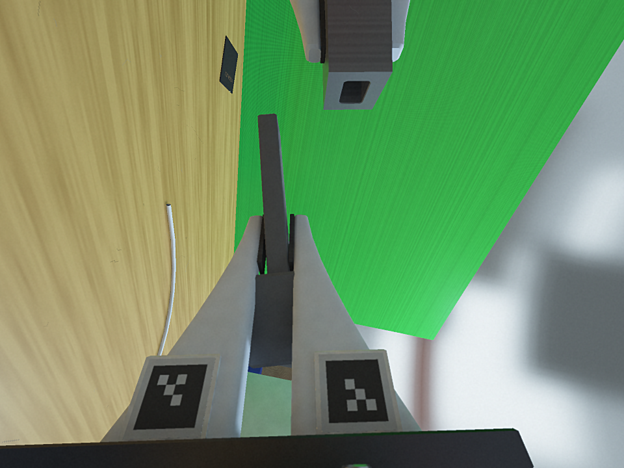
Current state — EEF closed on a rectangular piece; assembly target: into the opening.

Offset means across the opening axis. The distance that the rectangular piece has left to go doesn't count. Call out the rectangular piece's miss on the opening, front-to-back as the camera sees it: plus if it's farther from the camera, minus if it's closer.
+16.0 mm
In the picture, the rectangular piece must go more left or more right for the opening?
More right
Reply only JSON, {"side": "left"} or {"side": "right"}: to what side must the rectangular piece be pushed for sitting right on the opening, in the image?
{"side": "right"}
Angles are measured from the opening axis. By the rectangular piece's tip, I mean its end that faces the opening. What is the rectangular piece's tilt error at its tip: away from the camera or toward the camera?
The tip is off by 15° away from the camera.
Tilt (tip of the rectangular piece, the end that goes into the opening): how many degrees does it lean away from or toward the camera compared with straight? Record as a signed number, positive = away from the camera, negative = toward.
15°
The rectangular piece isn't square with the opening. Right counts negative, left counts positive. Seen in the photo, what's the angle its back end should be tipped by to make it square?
5°
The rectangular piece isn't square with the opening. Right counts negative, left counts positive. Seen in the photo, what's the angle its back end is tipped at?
-5°
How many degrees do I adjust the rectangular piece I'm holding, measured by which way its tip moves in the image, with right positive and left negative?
5°
